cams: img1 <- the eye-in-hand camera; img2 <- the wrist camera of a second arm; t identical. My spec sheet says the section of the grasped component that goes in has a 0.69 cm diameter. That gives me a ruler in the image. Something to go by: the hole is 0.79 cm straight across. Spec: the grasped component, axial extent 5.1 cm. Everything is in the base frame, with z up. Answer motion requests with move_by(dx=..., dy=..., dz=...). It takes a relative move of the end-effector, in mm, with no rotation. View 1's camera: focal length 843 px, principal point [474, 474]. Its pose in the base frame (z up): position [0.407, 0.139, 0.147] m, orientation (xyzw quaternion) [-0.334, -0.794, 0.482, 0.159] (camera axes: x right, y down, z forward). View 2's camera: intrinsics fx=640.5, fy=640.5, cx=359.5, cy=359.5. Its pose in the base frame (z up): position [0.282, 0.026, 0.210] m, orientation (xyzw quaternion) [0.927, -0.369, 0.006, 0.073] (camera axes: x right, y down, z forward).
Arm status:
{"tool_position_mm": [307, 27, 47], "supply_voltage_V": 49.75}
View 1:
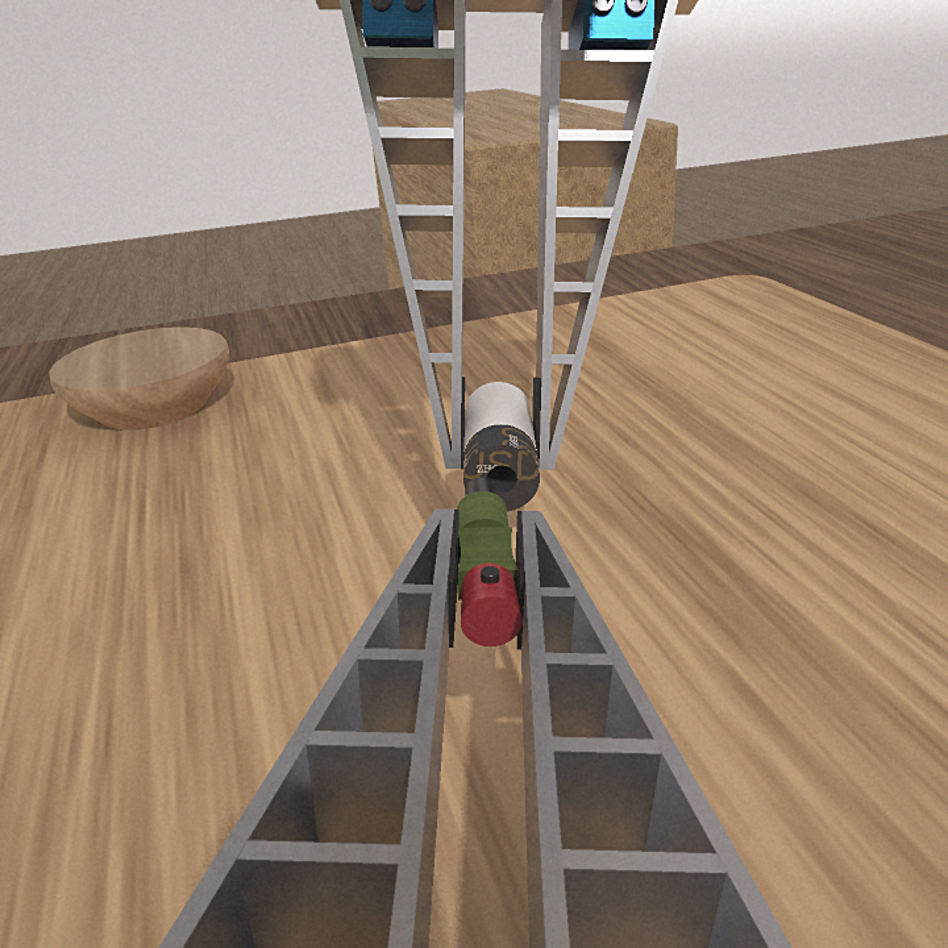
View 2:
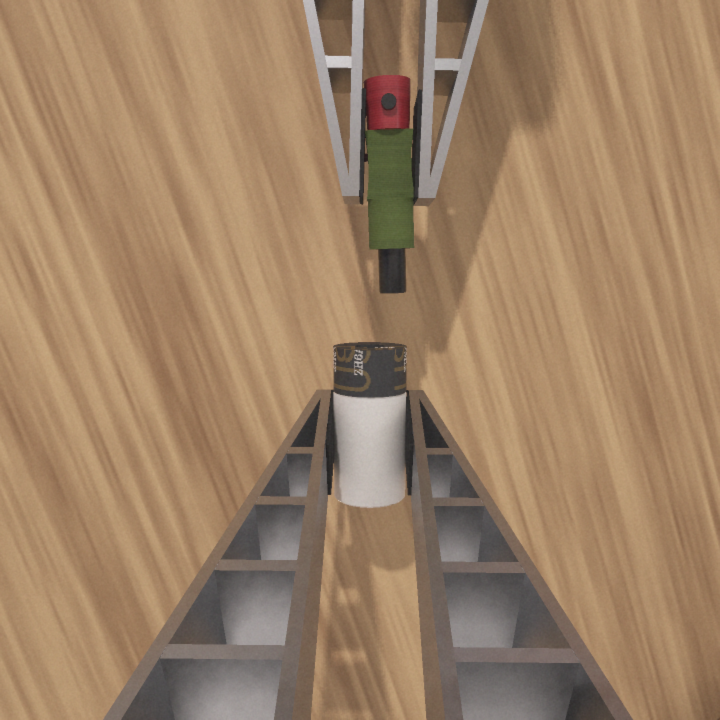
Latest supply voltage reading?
49.75 V
